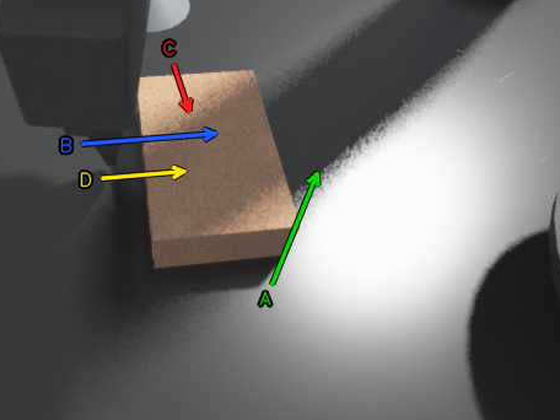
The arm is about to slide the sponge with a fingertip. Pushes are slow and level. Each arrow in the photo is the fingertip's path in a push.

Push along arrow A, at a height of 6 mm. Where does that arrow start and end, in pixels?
From (272, 283) to (317, 173)

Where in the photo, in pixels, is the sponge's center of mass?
(207, 161)

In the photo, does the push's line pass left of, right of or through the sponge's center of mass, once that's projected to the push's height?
Right of it

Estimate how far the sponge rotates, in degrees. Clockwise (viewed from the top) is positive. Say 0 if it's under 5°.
-40
